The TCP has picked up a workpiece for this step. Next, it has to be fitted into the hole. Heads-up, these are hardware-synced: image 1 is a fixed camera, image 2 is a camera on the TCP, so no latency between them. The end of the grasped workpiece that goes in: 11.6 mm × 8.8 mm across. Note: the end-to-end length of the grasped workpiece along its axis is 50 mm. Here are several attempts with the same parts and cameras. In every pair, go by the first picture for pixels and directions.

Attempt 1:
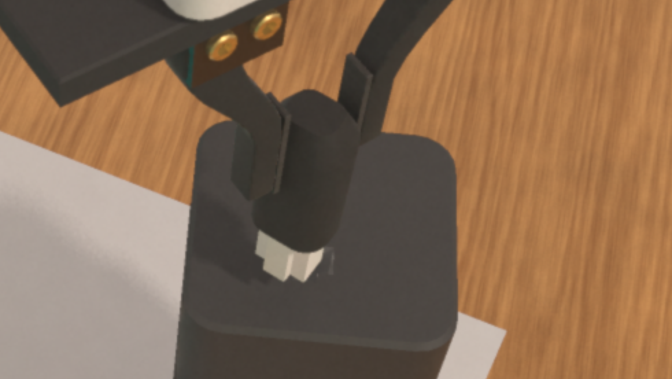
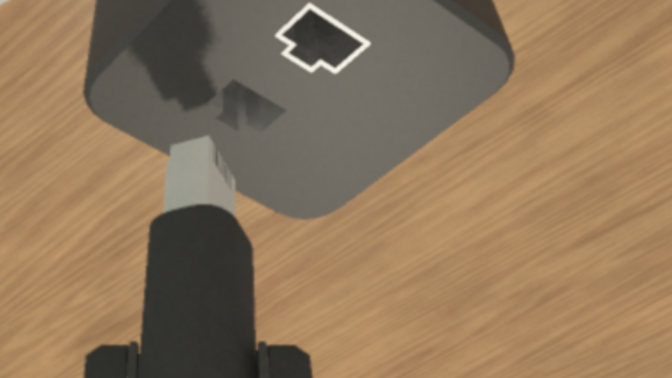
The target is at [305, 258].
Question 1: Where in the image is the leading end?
[288, 257]

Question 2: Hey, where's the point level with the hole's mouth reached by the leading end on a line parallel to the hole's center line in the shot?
[283, 283]

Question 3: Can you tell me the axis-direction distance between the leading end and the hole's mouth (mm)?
10.3 mm

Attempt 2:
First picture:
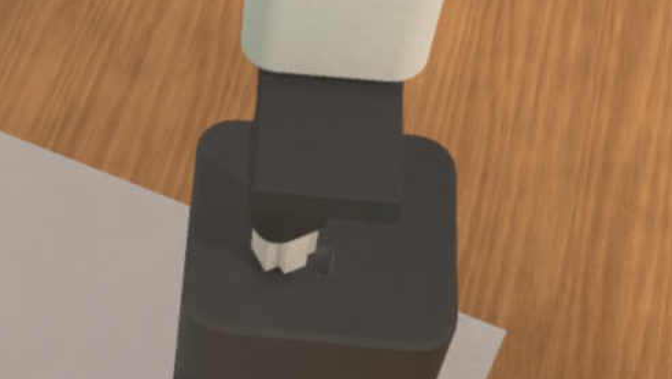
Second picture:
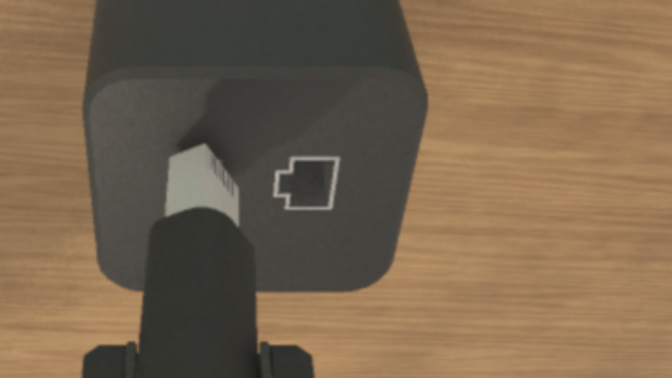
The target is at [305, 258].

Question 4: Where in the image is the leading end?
[282, 249]

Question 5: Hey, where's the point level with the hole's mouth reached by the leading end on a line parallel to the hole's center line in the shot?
[282, 254]

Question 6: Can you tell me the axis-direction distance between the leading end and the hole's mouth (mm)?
1.8 mm

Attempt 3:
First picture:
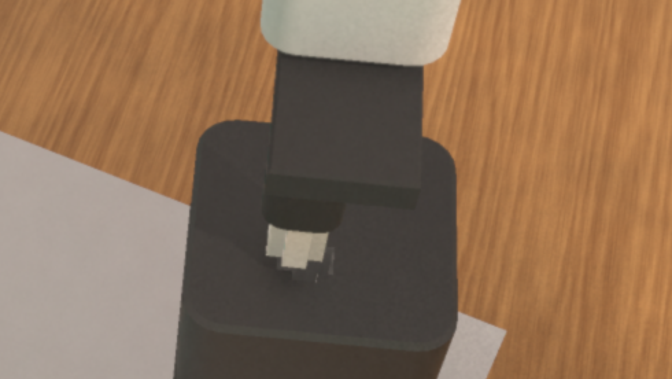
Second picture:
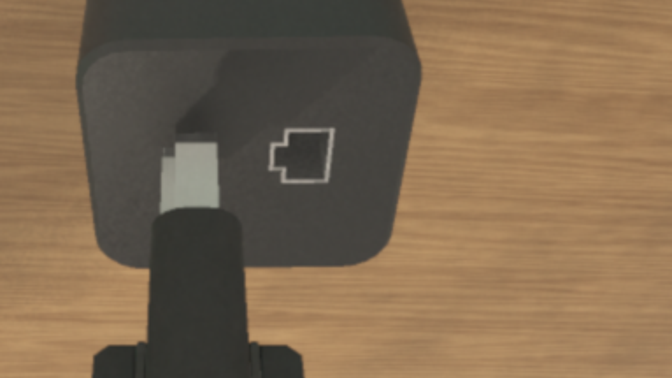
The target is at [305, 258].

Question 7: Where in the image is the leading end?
[294, 245]

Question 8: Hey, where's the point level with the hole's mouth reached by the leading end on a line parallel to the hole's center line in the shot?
[292, 257]

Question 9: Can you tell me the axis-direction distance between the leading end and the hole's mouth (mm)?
4.6 mm

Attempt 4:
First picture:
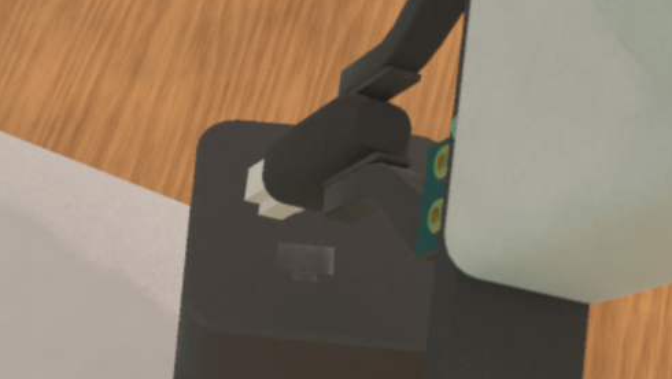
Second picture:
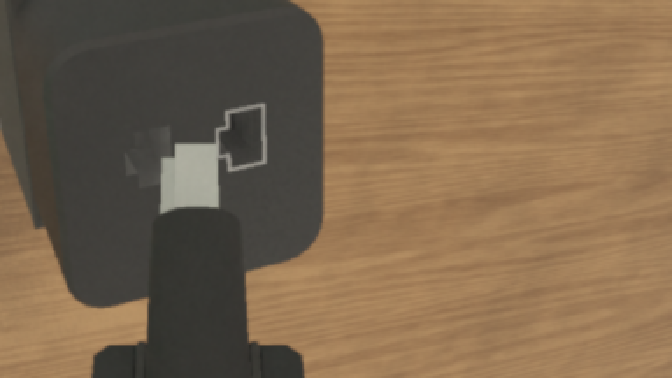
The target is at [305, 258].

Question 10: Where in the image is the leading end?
[273, 191]

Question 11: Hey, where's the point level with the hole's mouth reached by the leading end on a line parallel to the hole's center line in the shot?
[263, 250]

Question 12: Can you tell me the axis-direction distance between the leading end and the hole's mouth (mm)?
21.9 mm

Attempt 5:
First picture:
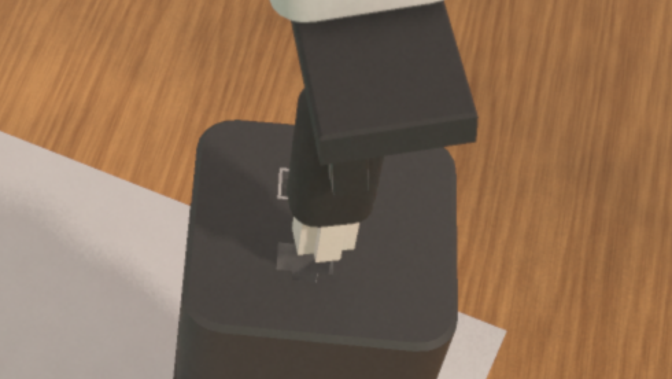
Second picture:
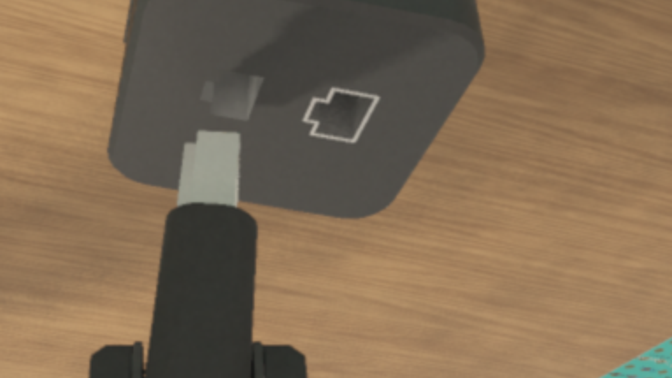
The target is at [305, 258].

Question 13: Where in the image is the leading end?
[322, 238]

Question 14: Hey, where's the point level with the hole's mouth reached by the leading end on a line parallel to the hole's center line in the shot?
[317, 266]

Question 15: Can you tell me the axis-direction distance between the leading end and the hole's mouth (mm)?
10.4 mm
